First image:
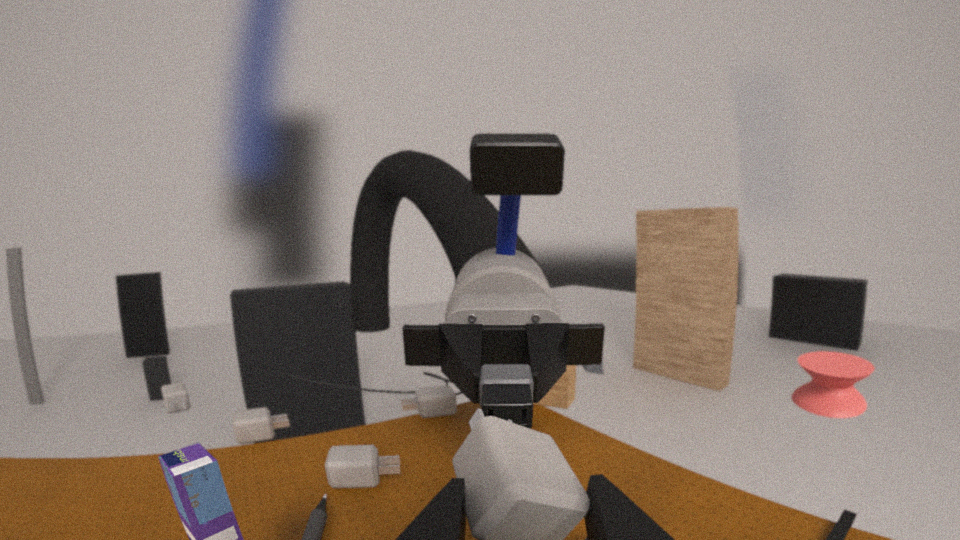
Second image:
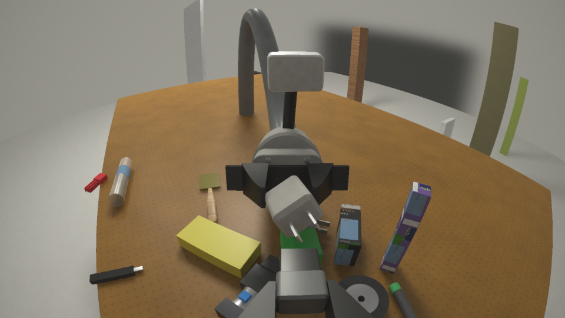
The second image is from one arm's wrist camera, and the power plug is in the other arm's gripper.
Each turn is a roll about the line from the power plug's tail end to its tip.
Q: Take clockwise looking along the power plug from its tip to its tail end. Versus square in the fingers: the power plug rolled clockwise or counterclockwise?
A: Counterclockwise
